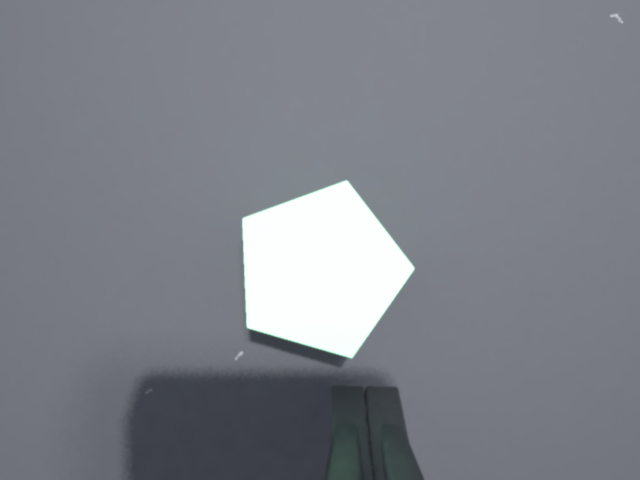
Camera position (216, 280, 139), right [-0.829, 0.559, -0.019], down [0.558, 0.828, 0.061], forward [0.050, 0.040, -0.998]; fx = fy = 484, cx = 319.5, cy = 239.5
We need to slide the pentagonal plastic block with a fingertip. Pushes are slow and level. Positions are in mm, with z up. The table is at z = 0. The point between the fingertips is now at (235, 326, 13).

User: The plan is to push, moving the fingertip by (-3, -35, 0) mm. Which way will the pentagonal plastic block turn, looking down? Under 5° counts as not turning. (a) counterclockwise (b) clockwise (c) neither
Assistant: b

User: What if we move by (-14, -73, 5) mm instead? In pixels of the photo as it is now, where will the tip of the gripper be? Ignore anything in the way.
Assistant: (249, 134)
